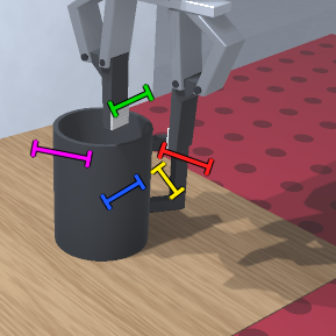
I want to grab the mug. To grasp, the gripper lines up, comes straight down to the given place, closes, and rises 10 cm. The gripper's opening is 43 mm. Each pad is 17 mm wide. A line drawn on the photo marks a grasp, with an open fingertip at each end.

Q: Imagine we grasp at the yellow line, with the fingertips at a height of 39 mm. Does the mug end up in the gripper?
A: Yes.
